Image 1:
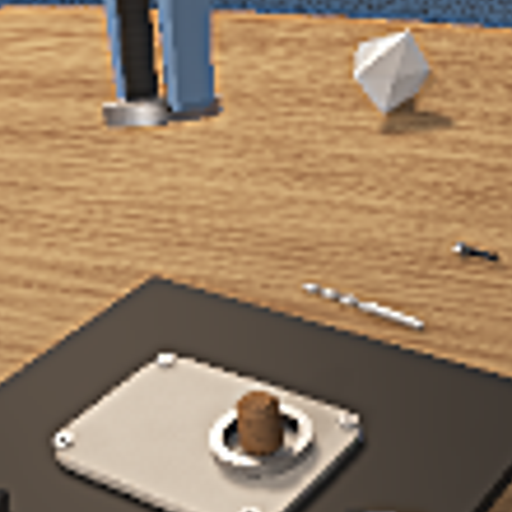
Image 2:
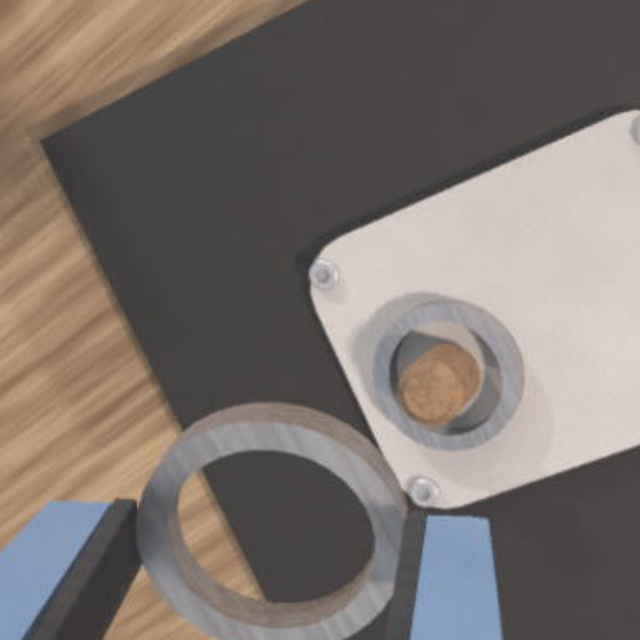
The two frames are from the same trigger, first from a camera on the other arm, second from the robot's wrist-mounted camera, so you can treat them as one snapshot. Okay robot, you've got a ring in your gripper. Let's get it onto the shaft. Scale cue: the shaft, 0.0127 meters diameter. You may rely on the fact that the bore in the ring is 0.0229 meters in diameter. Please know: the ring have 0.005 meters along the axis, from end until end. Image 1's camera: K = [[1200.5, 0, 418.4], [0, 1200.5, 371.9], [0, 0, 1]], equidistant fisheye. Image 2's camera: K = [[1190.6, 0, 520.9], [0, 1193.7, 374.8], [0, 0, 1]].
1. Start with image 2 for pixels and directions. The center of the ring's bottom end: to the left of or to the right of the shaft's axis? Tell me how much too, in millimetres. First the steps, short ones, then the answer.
Leading end at (279, 519), shaft at (426, 396)
Gap along the axis ≈ 84.0 mm
Pushed straight on, it lands at (475, 339)
Its miss has a component of 50.1 px to the right
Scale that way ≈ 5.29 px/mm
Offset = 50.1 / 5.29 = 9.5 mm
Answer: right, 9.5 mm

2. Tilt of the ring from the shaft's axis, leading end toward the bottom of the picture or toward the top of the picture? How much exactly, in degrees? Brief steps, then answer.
Leading end at (279, 519)
10 mm back along its center line: (262, 567)
If it were straight, that would be at (239, 555)
The difference has a component of 11.6 px toward the bottom of the picture
At about 8.7 px/mm, that's 11.6 / 8.7 = 1.3 mm
Its tail end leans asin(1.3 / 10) = 7° that way, so its leading end points toward the top of the picture
Answer: up, 7°

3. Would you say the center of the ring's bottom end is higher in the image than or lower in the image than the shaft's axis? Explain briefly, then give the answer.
Leading end at (279, 519), shaft at (426, 396)
Gap along the axis ≈ 84.0 mm
Pushed straight on, it lands at (475, 339)
Its miss has a component of 59.9 px toward the top of the picture
Scale that way ≈ 5.3 px/mm
Offset = 59.9 / 5.3 = 11.3 mm
Answer: higher

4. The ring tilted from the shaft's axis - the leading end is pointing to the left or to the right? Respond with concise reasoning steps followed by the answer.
Leading end at (279, 519)
10 mm back along its center line: (262, 567)
If it were straight, that would be at (239, 555)
The difference has a component of 20.1 px to the right
At about 8.76 px/mm, that's 20.1 / 8.76 = 2.3 mm
Its tail end leans asin(2.3 / 10) = 13° that way, so its leading end points to the left
Answer: left

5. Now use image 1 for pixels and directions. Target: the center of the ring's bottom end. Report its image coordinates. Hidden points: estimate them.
(163, 119)

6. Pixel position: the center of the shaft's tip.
(256, 399)

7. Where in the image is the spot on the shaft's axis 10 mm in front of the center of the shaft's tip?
(252, 369)

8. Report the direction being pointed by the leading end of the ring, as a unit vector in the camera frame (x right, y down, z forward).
[0.06, 0.95, 0.32]

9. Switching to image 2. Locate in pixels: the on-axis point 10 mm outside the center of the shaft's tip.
(409, 412)

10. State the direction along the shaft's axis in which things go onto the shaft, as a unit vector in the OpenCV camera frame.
[0.23, -0.27, 0.94]

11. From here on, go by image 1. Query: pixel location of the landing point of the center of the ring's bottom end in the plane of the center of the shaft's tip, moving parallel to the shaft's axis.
(205, 398)
